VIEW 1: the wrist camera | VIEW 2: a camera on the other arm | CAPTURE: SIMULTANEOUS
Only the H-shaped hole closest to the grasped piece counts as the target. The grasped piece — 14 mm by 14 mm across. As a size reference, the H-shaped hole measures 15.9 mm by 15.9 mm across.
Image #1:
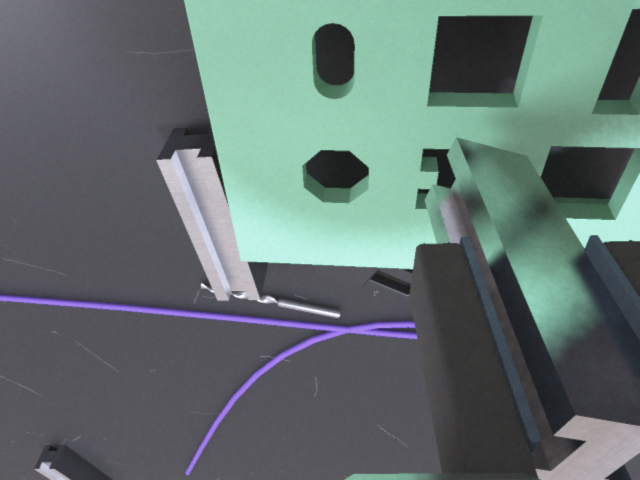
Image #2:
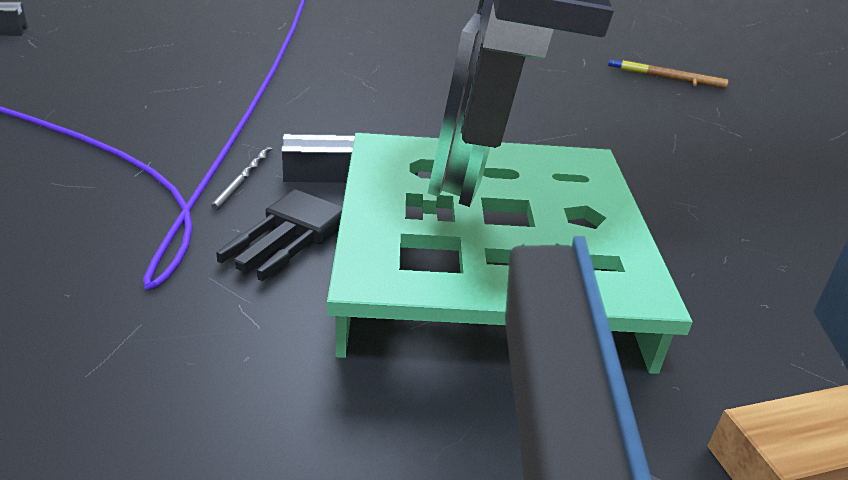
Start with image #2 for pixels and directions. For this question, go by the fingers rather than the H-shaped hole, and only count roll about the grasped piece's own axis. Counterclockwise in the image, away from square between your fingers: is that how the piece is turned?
No
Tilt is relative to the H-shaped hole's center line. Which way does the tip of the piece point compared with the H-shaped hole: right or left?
Left
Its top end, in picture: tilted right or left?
right
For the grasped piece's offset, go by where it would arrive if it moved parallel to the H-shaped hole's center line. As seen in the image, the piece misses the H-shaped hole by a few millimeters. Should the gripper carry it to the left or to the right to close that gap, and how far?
To the left, 7.2 mm
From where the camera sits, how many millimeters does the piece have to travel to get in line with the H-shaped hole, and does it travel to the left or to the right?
7.2 mm, to the left
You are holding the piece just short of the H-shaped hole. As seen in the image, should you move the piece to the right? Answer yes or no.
No
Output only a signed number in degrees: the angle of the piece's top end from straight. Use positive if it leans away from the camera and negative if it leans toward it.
-5
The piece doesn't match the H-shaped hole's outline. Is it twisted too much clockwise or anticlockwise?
clockwise
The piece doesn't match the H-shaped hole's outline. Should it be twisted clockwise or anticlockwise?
anticlockwise
